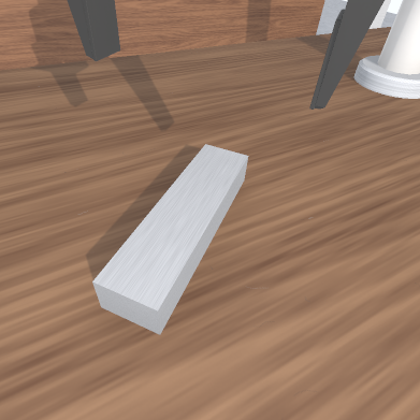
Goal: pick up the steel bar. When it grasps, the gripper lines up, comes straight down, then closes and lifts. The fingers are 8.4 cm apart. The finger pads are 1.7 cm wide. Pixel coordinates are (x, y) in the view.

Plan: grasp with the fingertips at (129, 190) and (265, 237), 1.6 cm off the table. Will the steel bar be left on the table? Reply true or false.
false
